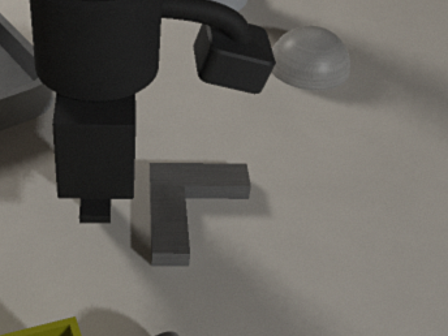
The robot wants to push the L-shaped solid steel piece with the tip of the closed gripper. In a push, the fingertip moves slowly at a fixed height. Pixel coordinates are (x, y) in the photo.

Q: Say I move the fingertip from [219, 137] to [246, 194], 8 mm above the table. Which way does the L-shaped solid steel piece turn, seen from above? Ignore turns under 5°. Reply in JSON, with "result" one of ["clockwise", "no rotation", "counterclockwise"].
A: {"result": "clockwise"}
